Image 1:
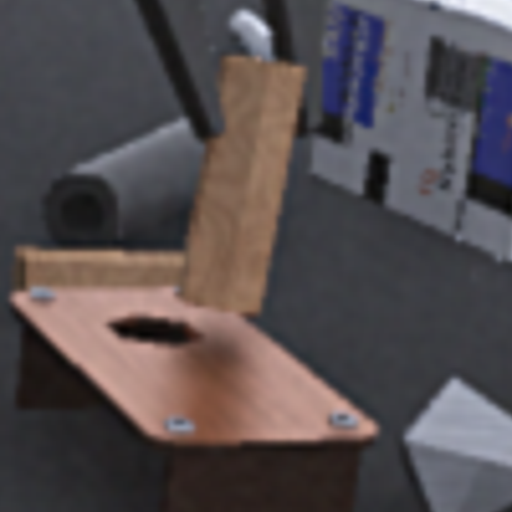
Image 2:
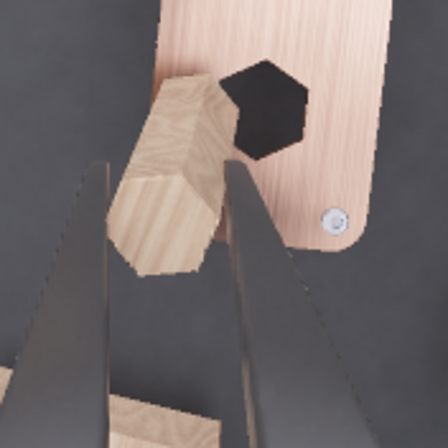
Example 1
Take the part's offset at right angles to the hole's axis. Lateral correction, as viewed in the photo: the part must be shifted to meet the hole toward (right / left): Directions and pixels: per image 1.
Left
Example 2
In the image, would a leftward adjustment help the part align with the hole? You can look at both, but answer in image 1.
Yes
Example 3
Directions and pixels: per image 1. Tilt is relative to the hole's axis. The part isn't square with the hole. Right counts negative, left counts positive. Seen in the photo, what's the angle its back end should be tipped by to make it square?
4°
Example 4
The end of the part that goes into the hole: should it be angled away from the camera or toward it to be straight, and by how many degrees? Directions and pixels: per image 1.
Away from the camera, 12°
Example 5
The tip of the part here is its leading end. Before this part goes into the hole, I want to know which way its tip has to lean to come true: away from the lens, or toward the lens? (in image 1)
Away from the lens
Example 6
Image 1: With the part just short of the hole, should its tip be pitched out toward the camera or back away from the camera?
Back away from the camera
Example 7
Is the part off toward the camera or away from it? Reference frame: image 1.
away
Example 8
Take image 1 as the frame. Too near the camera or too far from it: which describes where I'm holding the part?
Too far from it.
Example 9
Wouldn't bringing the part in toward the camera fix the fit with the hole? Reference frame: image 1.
Yes
